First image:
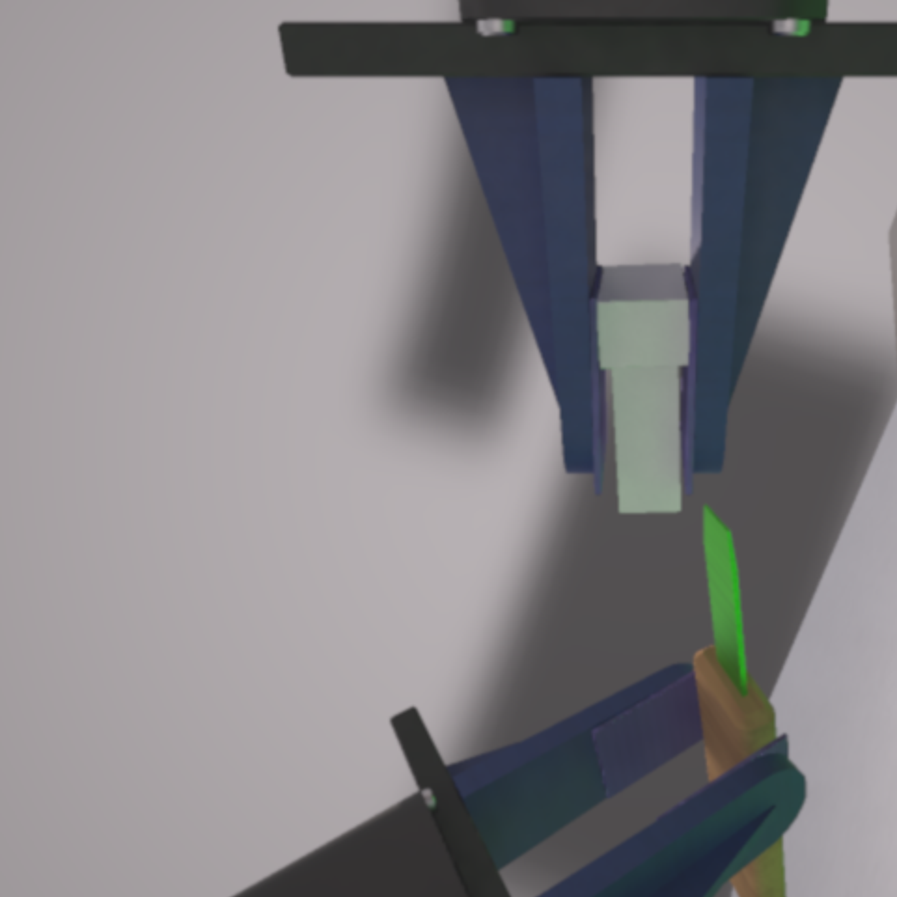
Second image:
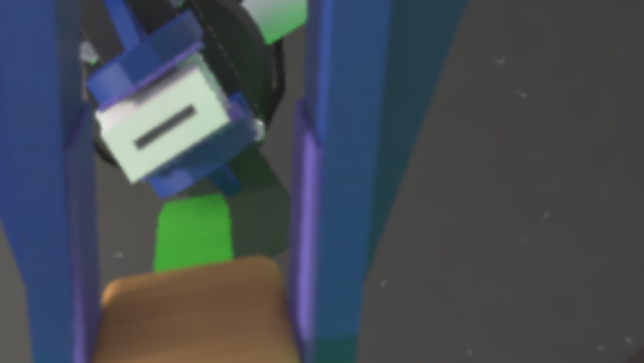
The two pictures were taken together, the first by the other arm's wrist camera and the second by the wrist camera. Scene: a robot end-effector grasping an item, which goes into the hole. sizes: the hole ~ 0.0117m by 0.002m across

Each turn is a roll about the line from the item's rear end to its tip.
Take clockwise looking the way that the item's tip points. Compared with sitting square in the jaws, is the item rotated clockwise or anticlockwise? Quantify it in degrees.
Anticlockwise, 9.9°
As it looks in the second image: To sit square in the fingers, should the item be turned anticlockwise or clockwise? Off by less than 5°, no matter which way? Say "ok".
Clockwise
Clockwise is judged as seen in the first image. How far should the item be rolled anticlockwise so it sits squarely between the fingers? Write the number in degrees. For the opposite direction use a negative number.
+9.9
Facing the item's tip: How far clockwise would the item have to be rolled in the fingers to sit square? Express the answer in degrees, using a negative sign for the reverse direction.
-9.9
